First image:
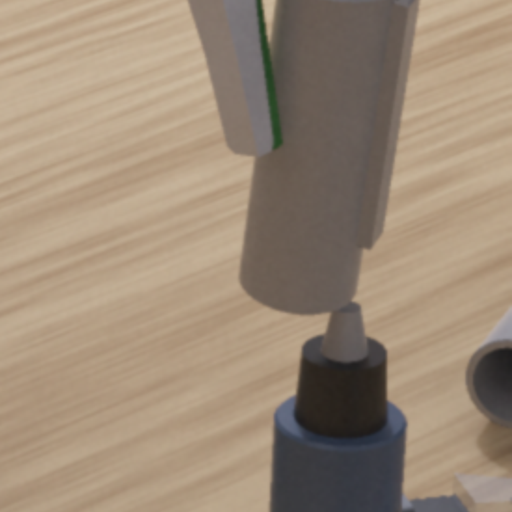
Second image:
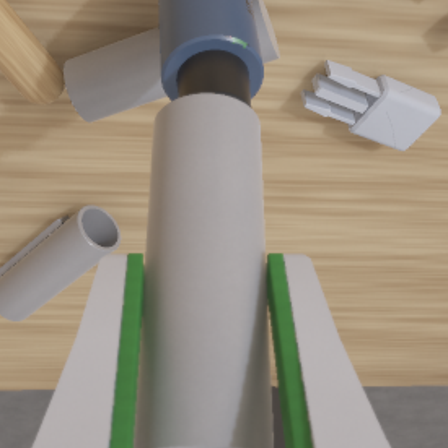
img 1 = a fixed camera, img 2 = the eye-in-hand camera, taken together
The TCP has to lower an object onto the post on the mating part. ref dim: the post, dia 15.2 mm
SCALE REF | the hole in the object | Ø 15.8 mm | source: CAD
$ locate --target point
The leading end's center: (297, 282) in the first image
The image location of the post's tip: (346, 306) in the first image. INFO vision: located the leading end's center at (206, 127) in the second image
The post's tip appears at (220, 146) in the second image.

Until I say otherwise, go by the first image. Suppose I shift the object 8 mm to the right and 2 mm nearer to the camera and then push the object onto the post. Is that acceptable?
No. Tilt the object's tail end 4° to the left and 8° further from the camera, pivoting on its leading end. Then make that move, and slide it straight on.
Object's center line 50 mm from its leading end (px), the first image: (336, 13)
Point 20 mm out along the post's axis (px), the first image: (353, 192)
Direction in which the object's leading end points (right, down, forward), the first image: [-0.03, 0.81, 0.58]
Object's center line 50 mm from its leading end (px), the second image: (203, 407)
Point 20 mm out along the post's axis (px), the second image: (229, 229)
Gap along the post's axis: 3 mm
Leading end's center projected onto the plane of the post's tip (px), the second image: (205, 116)
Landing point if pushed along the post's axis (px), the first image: (296, 297)

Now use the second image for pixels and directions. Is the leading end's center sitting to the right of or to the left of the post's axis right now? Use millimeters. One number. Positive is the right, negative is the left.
-2

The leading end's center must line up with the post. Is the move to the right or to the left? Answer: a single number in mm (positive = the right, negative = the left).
2

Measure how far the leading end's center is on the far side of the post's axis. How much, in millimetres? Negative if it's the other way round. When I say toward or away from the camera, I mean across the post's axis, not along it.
-8
